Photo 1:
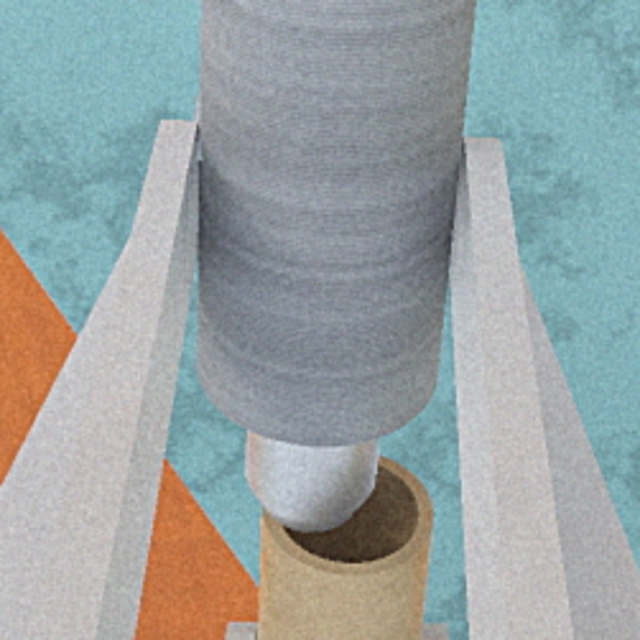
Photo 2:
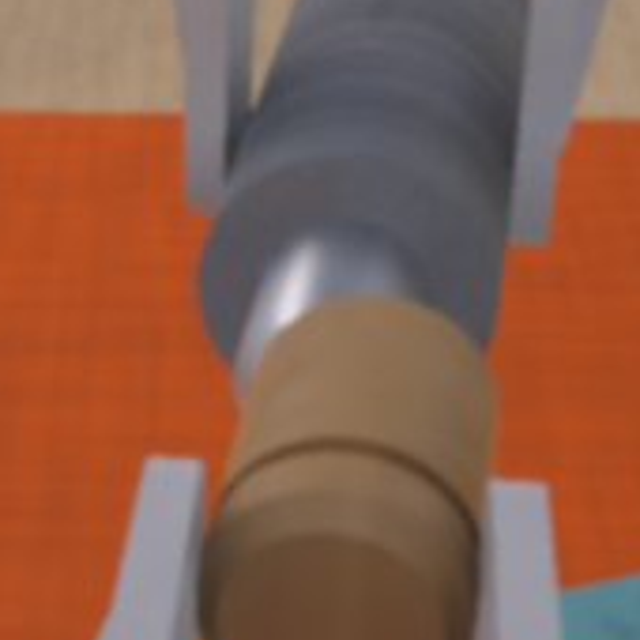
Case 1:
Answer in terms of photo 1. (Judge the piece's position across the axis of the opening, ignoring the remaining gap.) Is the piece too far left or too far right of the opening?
left
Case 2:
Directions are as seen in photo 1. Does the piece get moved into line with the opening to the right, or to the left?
right
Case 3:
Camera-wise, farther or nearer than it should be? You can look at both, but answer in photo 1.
Farther
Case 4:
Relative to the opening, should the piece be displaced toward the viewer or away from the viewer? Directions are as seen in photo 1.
Toward the viewer
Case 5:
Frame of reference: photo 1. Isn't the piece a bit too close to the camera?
No
